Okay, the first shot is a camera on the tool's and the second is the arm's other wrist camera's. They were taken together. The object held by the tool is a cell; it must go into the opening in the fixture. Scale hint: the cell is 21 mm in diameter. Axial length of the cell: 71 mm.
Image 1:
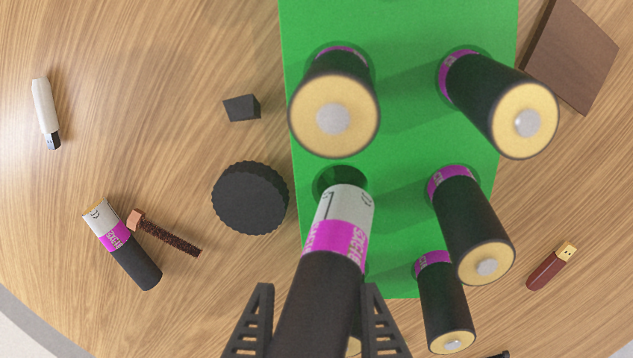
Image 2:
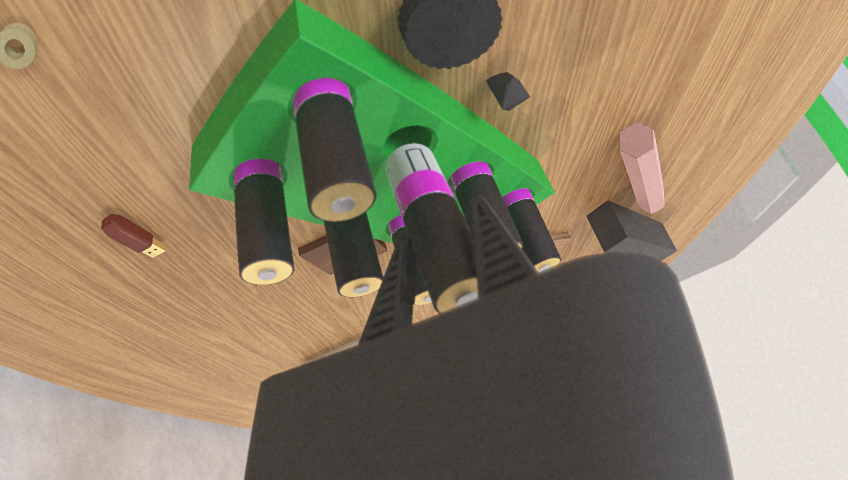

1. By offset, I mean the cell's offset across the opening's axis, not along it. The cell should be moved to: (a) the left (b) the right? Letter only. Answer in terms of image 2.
b
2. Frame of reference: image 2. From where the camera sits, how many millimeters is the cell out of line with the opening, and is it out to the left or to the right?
2.3 mm, to the left
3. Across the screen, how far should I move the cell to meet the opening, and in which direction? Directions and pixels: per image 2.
2.3 mm to the right
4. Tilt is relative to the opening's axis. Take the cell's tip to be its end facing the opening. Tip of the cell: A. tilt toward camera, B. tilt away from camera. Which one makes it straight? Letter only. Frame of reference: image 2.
A
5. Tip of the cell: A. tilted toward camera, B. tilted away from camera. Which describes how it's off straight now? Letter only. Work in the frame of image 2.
B
